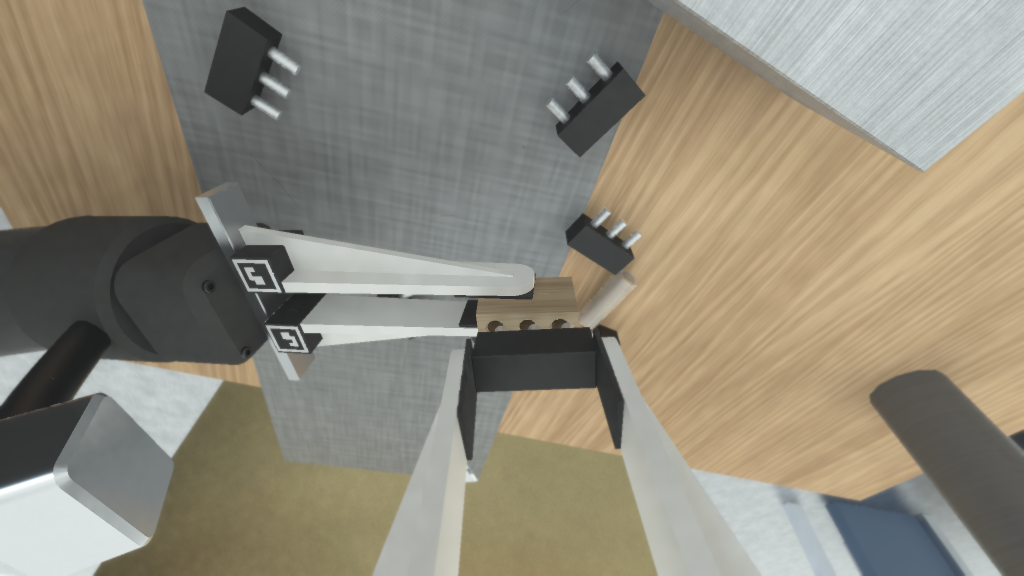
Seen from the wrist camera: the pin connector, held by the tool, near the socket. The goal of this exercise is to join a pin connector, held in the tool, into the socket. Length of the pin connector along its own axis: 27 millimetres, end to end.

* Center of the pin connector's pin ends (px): (534, 329)
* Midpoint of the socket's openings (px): (527, 327)
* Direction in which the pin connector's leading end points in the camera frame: [0.05, -0.39, 0.92]
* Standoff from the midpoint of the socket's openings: 4.1 mm
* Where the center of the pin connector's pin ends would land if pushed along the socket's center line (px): (533, 322)
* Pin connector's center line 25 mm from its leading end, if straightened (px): (536, 382)
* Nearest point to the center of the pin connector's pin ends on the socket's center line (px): (527, 334)

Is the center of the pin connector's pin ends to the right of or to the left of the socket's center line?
Right

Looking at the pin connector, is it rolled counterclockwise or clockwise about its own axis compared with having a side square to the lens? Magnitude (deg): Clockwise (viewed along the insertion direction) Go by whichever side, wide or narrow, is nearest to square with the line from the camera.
Counterclockwise, 3°

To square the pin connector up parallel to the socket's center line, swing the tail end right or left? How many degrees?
Right, 1°

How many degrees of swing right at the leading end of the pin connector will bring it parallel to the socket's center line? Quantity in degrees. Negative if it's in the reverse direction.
-1

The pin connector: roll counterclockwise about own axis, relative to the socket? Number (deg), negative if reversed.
2

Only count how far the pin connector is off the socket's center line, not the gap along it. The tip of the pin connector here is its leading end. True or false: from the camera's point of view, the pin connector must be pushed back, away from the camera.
True

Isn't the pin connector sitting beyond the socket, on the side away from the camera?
No

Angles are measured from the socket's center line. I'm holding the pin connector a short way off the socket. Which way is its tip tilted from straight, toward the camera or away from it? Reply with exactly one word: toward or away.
away

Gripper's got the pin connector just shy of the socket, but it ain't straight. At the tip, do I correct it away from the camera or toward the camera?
Toward
